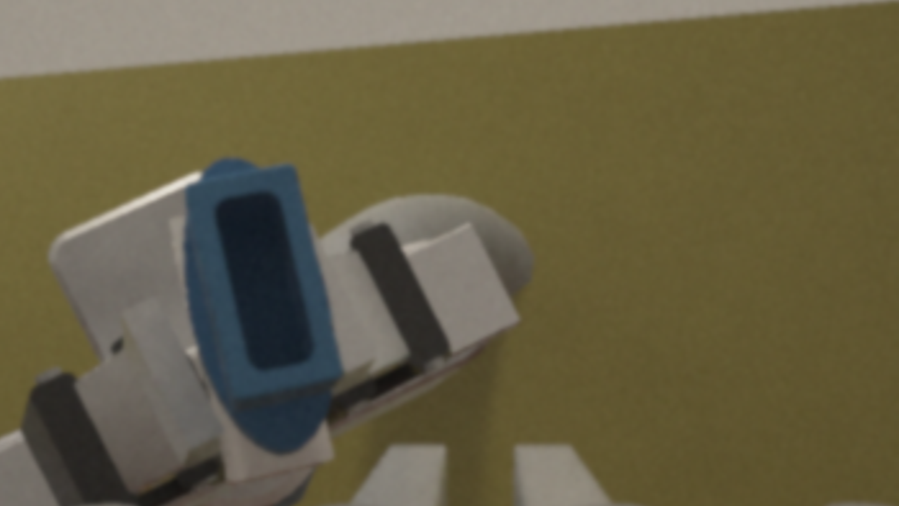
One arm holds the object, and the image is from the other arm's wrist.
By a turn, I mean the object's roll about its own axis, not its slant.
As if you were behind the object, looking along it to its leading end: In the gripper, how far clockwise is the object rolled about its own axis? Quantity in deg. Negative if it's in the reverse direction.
-13.7
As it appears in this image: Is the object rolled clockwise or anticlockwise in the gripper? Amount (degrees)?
13.7° clockwise
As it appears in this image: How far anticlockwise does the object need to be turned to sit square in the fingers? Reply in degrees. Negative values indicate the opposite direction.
13.7
